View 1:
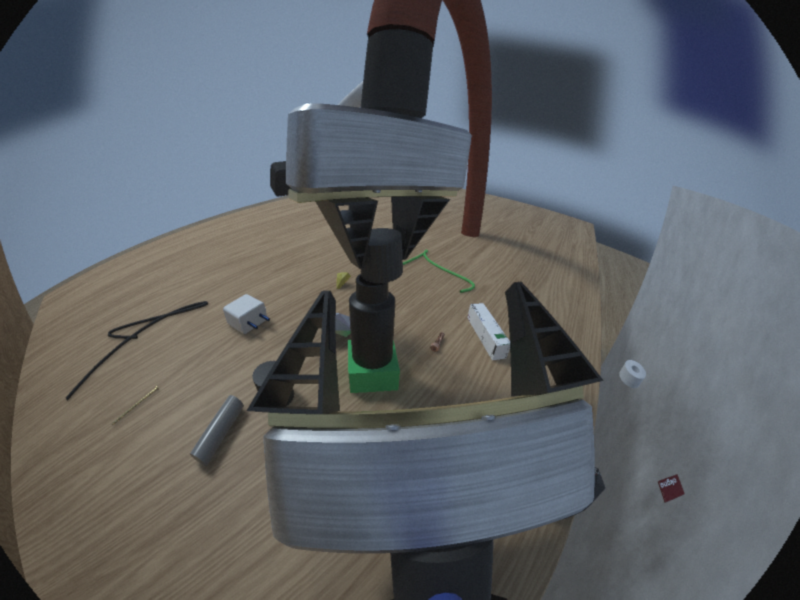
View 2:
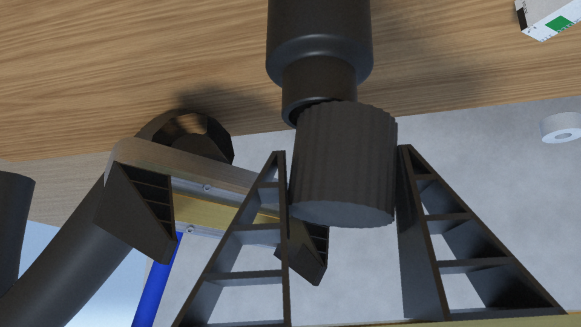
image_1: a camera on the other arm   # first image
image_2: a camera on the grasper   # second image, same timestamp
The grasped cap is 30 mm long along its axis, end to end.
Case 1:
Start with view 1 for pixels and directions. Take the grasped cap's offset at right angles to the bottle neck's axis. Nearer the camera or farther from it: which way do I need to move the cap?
Nearer the camera.
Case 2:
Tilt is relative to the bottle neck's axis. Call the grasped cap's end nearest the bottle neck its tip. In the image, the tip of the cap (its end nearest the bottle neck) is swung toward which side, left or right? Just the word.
right
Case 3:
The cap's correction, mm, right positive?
-7.3 mm
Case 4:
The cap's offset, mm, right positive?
7.3 mm
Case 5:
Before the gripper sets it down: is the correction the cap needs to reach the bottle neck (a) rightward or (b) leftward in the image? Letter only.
b
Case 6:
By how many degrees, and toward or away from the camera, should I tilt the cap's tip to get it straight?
3 degrees, toward the camera.
